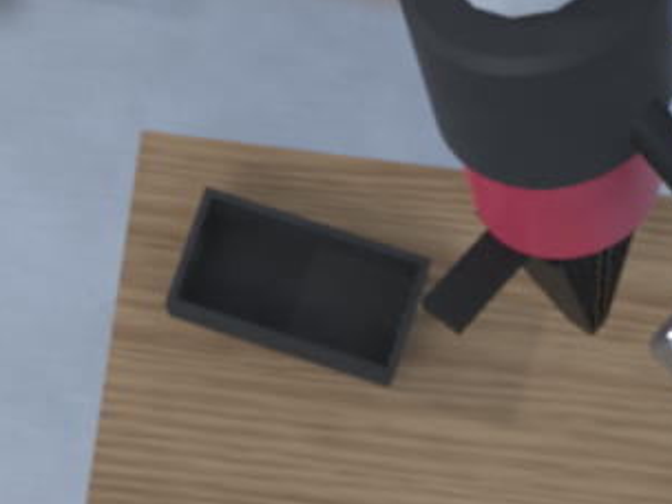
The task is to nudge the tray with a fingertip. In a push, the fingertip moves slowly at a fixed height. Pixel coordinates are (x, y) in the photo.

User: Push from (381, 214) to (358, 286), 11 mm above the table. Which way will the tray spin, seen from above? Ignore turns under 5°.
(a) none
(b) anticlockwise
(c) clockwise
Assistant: c
